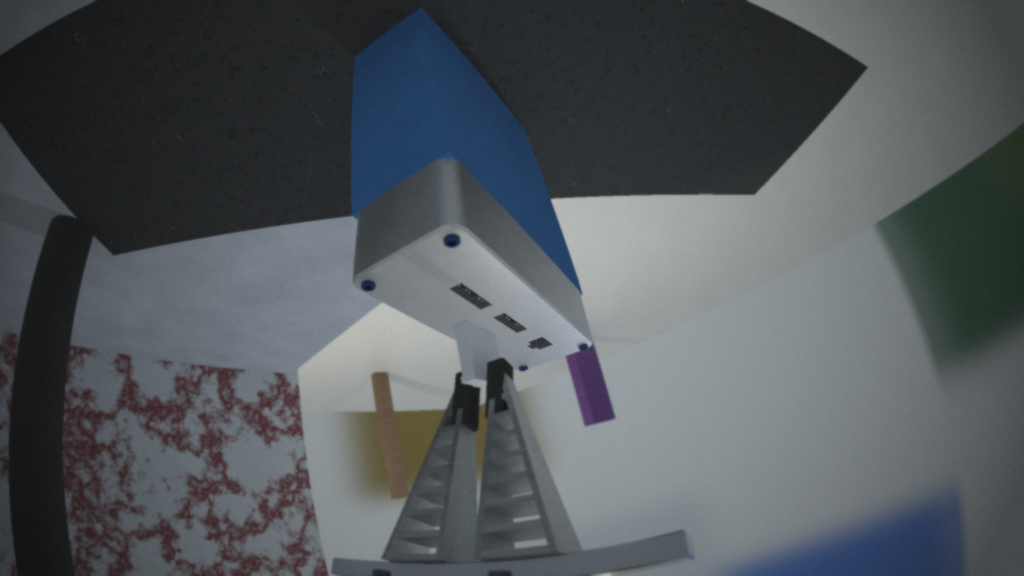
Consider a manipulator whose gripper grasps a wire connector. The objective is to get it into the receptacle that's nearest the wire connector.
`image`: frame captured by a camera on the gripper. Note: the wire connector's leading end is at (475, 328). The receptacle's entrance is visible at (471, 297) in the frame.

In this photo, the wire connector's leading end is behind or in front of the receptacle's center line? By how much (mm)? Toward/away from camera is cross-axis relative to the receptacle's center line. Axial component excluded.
2.2 mm behind
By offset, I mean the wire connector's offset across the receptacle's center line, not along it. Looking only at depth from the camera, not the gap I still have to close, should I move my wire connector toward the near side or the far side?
Toward the near side.
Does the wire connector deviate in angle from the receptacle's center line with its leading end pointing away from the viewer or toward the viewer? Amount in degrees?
6° toward
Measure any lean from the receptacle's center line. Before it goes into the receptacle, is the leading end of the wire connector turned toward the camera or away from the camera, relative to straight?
toward
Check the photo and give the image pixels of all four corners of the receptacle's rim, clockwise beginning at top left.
(448, 288), (461, 282), (492, 304), (480, 309)
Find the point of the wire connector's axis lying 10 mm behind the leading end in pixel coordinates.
(480, 356)
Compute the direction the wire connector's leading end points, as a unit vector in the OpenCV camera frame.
[-0.20, -0.87, 0.44]
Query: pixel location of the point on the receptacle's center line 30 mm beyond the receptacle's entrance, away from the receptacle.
(482, 378)
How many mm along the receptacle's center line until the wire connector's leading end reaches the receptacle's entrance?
11.1 mm
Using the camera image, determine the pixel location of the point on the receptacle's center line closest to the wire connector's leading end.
(475, 325)
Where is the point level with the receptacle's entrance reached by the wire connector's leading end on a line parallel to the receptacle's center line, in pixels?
(471, 300)
